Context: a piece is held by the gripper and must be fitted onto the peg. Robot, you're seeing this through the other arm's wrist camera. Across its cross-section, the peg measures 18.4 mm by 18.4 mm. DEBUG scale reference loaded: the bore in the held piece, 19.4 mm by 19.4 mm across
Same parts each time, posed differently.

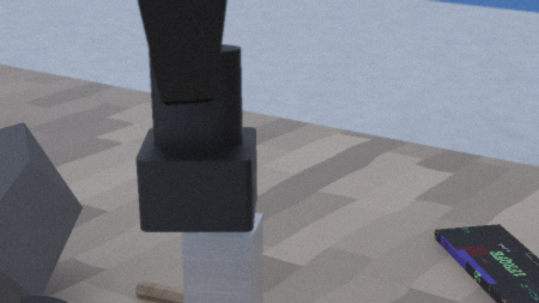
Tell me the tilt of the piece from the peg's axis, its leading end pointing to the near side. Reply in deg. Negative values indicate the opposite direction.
0

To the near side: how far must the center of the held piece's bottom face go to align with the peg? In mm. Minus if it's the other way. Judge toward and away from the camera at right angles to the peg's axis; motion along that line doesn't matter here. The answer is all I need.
-7

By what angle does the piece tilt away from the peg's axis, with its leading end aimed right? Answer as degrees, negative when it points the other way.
1

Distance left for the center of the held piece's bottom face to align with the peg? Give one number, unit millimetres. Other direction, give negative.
-6

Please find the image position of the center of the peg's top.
(223, 223)

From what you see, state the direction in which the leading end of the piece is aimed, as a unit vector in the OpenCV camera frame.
[0.02, 0.90, 0.44]

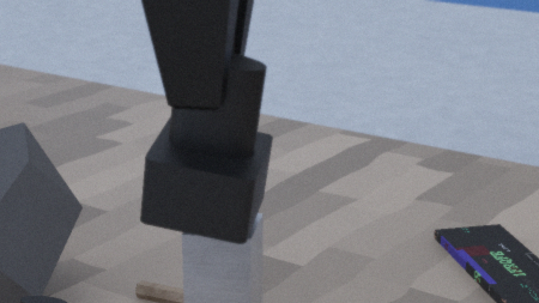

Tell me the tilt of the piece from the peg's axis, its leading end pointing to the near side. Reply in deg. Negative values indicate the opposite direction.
-9

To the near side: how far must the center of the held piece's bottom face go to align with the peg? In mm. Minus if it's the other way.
1

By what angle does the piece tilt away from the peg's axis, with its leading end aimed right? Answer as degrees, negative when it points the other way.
-7

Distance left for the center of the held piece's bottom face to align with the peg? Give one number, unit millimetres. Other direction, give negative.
-5

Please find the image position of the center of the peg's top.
(223, 223)

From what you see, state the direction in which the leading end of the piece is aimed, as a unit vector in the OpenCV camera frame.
[-0.13, 0.82, 0.56]

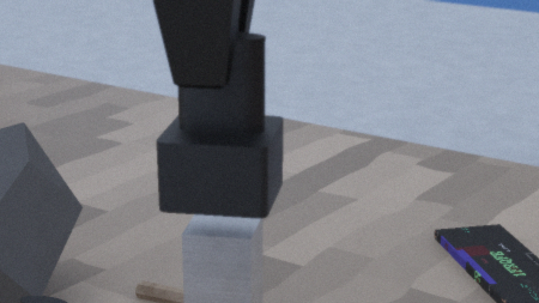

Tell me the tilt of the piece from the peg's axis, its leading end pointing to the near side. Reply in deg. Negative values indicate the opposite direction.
0

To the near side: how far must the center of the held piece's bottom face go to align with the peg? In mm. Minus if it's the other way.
0

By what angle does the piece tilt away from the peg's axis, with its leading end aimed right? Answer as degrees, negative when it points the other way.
0

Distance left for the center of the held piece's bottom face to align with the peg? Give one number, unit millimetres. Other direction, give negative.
0

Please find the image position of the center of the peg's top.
(223, 223)

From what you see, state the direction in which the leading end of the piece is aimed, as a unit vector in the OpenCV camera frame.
[0.00, 0.90, 0.44]

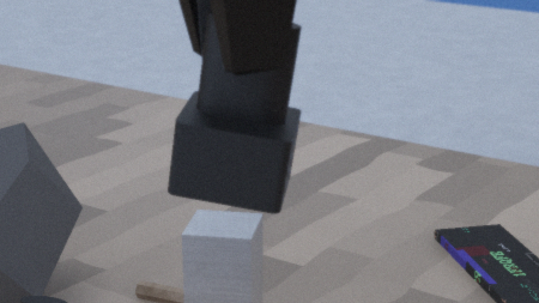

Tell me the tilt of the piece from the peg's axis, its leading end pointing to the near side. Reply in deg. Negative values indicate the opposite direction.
-2

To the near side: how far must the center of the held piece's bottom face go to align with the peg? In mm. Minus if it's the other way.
-8

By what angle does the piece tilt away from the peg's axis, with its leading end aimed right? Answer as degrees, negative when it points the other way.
-8

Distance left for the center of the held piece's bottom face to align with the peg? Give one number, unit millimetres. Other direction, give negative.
2

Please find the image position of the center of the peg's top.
(223, 223)

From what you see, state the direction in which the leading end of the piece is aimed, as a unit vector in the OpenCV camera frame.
[-0.14, 0.88, 0.46]

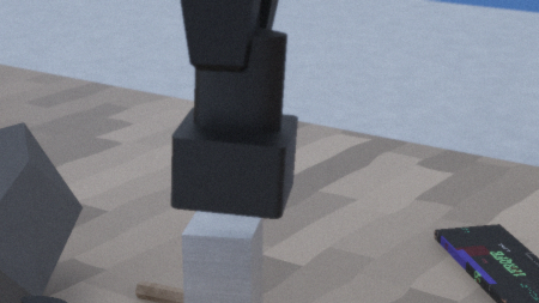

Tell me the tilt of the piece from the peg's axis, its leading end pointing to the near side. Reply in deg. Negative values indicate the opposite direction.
-1

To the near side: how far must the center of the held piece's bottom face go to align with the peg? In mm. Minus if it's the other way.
-4

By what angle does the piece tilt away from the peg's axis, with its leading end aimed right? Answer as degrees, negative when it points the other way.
-3

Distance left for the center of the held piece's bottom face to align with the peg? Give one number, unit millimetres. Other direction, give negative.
3

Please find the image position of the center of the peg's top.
(223, 223)

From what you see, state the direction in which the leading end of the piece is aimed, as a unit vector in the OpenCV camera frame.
[-0.05, 0.89, 0.45]

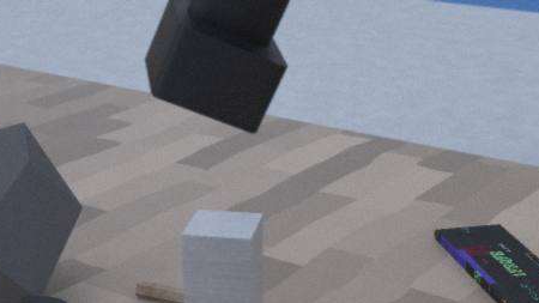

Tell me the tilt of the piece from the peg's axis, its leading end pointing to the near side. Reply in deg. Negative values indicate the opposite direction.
-3

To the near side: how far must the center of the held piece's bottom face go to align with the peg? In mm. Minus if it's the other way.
1

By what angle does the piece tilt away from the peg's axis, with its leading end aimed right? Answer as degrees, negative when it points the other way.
-24

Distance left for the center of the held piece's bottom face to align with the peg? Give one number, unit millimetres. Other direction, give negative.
-6

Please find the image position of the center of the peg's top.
(223, 223)

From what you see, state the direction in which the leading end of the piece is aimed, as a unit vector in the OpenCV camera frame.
[-0.41, 0.80, 0.43]
